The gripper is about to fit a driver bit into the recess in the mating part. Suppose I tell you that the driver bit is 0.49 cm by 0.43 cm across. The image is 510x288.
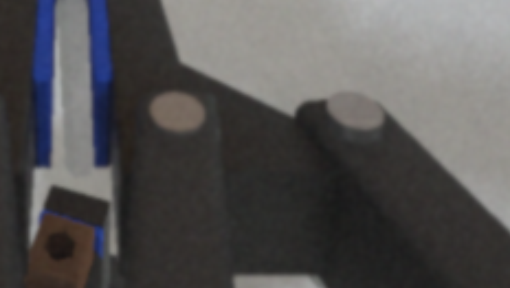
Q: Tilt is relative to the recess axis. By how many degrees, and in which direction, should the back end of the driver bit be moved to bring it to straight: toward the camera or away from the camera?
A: 5°, toward the camera

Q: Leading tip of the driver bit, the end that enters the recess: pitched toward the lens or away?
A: Toward the lens

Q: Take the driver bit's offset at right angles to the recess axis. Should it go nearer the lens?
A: Yes

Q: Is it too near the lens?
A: No

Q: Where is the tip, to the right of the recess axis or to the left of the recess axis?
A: Right

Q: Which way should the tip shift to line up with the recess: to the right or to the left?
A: Left
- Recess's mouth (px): (60, 244)
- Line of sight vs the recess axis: 36 degrees
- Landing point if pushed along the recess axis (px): (79, 239)
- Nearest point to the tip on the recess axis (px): (60, 171)
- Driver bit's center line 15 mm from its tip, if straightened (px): (82, 93)
